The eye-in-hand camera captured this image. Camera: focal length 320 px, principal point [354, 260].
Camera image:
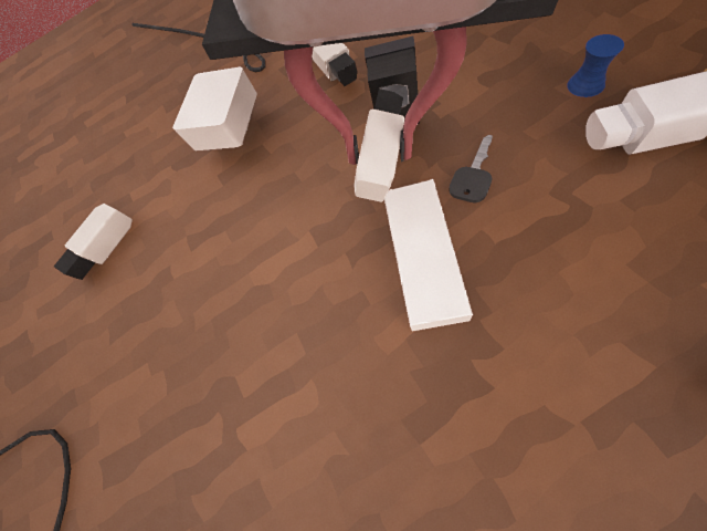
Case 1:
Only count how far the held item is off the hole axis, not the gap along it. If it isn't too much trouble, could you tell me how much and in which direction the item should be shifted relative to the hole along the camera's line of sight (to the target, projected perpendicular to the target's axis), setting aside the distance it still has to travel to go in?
4.6 mm away from the camera
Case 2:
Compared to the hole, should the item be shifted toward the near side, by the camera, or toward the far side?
Toward the far side, 4.6 mm.
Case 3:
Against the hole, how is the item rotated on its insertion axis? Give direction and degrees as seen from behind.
Clockwise 18°
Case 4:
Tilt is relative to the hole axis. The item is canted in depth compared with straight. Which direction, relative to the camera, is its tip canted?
Toward the camera
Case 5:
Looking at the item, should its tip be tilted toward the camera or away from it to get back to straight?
away
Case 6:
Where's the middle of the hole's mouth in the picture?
[394, 97]
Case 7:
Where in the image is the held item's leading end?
[389, 102]
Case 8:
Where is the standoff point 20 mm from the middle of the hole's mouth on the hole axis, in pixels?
[397, 124]
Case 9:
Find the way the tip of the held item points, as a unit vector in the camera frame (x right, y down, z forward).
[0.19, -0.94, 0.28]
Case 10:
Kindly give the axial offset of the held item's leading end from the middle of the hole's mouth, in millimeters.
7.9 mm
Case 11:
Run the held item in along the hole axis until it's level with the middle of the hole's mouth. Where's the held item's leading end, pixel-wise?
[388, 91]
